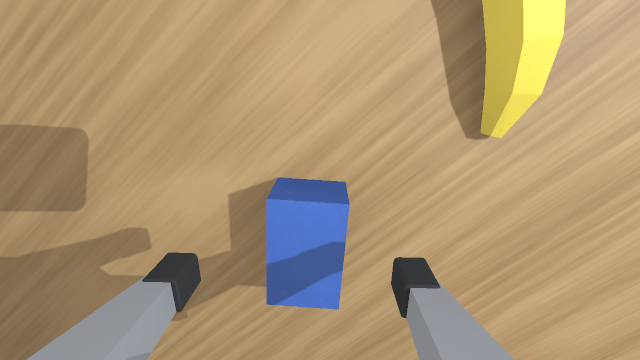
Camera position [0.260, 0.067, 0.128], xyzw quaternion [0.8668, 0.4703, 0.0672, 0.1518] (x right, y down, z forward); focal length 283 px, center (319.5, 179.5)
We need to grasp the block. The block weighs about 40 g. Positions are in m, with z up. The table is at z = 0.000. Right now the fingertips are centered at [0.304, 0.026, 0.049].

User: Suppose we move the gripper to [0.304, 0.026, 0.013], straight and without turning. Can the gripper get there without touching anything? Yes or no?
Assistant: Yes

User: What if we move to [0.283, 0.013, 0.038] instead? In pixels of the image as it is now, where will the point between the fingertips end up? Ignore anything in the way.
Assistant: [235, 225]
